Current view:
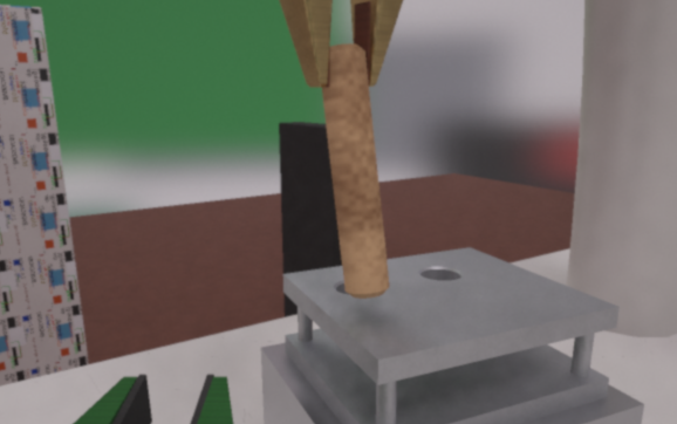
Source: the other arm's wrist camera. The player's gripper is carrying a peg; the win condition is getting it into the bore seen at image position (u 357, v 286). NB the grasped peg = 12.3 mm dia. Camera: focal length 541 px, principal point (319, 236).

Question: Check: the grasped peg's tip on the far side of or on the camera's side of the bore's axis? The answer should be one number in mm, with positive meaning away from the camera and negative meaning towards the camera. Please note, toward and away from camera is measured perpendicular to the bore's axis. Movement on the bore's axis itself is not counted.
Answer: -18.1

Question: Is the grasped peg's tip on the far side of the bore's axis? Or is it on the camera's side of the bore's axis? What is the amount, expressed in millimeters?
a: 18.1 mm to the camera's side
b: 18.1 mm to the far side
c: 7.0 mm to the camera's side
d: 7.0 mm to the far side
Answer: a

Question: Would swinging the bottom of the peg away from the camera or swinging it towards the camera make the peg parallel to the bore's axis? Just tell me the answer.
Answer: away

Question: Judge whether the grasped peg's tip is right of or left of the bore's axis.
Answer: right

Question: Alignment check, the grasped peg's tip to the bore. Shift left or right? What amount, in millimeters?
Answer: left, 3.2 mm

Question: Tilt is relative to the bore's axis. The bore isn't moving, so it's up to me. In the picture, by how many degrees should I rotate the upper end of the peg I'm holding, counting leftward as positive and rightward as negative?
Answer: -6.8°

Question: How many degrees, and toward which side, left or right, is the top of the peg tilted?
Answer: 6.8 degrees, left

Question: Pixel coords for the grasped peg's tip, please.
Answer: (367, 294)

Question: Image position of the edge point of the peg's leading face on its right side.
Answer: (383, 292)

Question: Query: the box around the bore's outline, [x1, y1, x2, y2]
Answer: [335, 279, 378, 294]

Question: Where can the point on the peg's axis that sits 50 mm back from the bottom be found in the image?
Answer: (347, 111)

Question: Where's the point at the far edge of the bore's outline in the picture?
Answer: (357, 279)

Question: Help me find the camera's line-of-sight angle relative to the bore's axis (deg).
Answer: 69.7°

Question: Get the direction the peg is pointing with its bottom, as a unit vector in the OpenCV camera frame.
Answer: [0.12, 0.98, 0.13]

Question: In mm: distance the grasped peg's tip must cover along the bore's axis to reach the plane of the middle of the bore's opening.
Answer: 4.6 mm

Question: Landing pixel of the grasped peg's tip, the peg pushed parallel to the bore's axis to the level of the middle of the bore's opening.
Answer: (367, 309)
